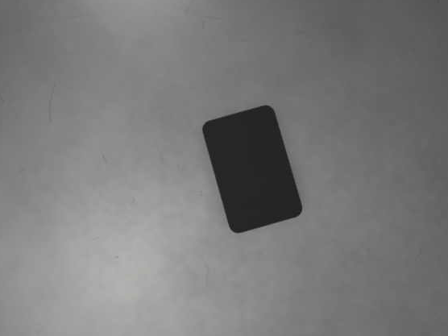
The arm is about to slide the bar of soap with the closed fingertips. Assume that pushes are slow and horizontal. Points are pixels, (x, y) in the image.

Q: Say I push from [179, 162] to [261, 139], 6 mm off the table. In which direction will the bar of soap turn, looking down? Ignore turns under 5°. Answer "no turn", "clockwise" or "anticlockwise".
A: clockwise
